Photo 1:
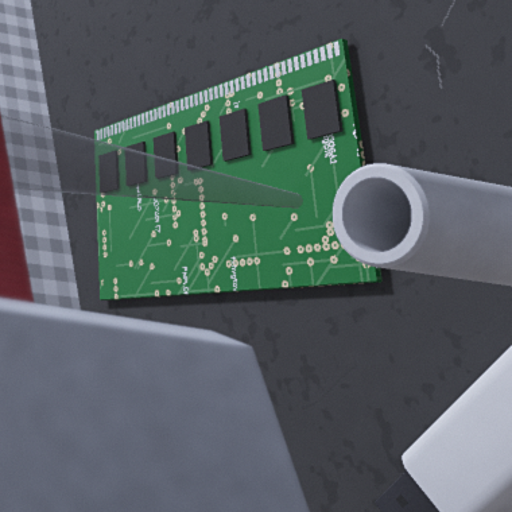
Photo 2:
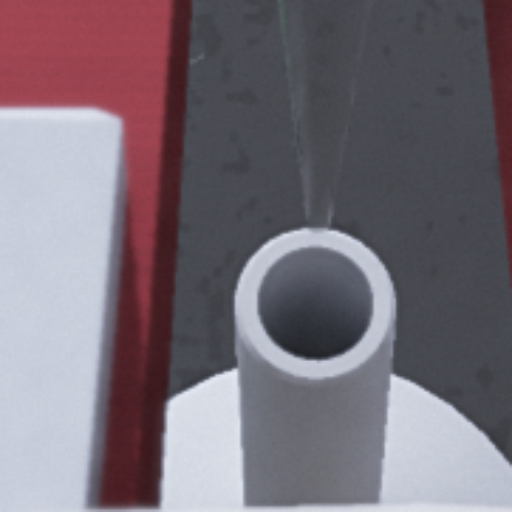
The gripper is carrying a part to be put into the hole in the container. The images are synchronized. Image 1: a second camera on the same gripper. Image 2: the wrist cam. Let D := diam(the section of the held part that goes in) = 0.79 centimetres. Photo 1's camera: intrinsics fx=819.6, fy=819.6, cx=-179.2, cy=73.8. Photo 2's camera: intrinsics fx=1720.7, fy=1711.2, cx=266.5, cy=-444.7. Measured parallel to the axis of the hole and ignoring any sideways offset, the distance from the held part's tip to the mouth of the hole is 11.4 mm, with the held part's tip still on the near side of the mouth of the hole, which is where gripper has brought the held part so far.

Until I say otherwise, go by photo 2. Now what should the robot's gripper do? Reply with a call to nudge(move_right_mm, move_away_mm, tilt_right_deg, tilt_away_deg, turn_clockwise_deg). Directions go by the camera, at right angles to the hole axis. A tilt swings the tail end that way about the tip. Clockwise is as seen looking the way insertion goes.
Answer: nudge(-0.1, 0.0, 0, 0, 0)
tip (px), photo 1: (296, 200)
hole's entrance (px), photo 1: (375, 214)
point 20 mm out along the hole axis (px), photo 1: (232, 191)
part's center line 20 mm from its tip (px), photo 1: (143, 175)
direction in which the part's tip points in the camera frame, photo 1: [0.95, 0.17, 0.27]
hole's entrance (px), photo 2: (315, 302)
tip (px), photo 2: (318, 223)
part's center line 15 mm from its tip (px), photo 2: (321, 102)
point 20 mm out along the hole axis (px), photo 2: (318, 156)
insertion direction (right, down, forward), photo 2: [0.01, 0.76, 0.65]
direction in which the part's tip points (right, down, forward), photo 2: [0.01, 0.76, 0.65]
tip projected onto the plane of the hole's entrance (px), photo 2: (316, 302)
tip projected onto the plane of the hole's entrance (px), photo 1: (376, 213)
